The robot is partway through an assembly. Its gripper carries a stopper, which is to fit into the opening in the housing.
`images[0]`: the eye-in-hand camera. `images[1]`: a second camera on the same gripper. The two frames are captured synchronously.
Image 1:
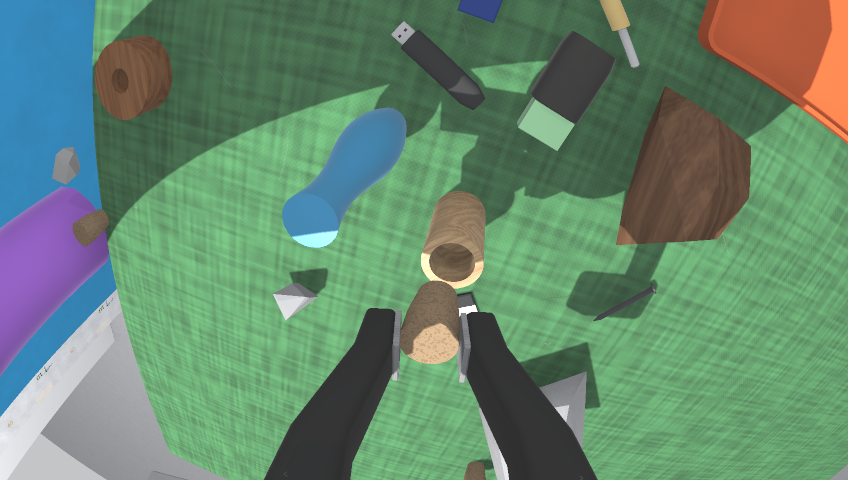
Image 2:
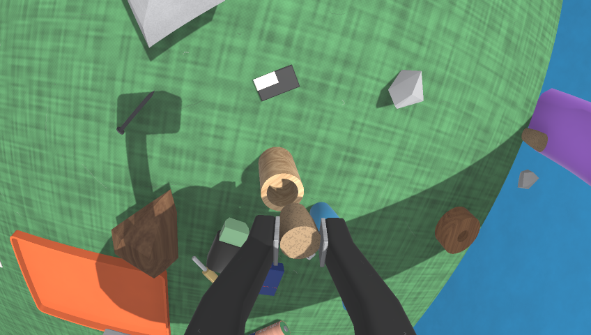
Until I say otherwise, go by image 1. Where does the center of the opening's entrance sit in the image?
(452, 263)

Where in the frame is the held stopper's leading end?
(437, 296)

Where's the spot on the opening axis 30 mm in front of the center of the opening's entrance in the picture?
(444, 310)

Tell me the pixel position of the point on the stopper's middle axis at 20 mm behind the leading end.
(430, 333)

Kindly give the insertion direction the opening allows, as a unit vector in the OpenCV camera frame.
[0.14, -0.50, 0.85]

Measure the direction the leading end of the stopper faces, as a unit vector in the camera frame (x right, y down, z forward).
[0.14, -0.50, 0.85]

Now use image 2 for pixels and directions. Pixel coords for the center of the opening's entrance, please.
(282, 192)

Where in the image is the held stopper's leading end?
(293, 214)

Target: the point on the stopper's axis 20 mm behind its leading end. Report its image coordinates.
(299, 237)

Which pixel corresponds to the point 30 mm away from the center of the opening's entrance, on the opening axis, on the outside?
(289, 222)

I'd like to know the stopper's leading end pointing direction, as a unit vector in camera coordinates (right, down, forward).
[-0.15, -0.41, 0.90]

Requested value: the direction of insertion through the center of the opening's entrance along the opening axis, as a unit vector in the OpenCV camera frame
[-0.15, -0.41, 0.90]

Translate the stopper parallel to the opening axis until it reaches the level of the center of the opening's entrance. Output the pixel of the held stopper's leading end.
(288, 193)

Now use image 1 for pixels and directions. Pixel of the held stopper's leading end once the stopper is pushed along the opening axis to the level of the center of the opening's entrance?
(444, 261)

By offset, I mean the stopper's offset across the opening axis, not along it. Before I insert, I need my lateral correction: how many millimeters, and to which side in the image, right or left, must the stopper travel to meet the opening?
3.3 mm, right

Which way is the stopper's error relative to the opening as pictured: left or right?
Left
